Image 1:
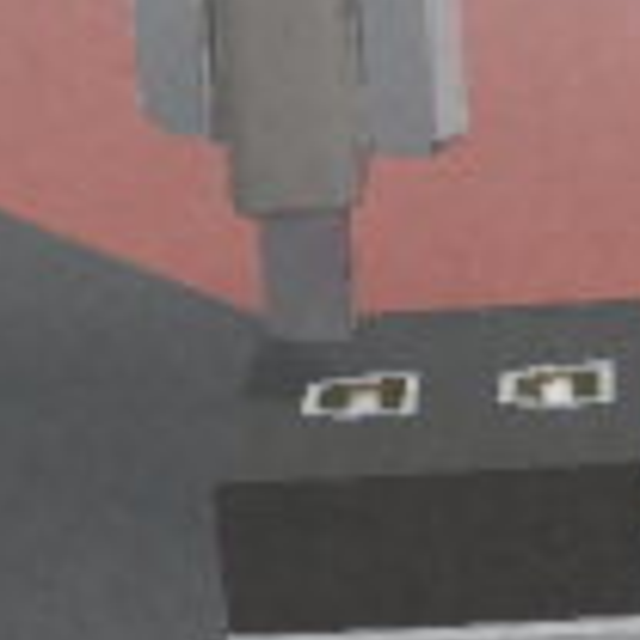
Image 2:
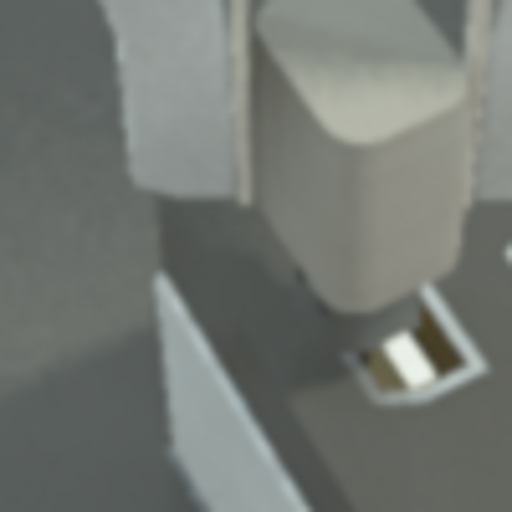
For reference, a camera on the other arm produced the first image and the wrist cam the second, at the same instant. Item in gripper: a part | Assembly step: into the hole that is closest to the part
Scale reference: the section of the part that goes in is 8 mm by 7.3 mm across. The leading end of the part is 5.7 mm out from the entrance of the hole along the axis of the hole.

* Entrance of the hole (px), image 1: (361, 396)
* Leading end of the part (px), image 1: (313, 328)
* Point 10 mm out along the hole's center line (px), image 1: (350, 285)
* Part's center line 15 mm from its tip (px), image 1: (297, 160)
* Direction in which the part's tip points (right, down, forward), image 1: [0.05, 0.99, 0.16]
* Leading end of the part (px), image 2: (352, 310)
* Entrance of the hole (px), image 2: (403, 346)
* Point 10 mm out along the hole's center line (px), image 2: (409, 280)
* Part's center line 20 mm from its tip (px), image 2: (357, 159)
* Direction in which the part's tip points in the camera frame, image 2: [0.00, 0.60, 0.80]
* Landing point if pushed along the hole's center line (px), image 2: (351, 347)
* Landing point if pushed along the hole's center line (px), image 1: (319, 391)
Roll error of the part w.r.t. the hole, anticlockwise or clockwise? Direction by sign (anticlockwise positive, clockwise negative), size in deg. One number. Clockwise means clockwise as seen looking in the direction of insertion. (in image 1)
1
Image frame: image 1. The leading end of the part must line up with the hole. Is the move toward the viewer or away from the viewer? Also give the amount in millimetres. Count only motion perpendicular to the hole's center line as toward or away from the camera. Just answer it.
Toward, 2.4 mm
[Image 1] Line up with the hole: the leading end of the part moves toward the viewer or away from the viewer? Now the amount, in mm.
Toward, 2.4 mm
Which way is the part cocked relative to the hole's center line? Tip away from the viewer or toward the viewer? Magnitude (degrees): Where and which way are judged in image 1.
0°
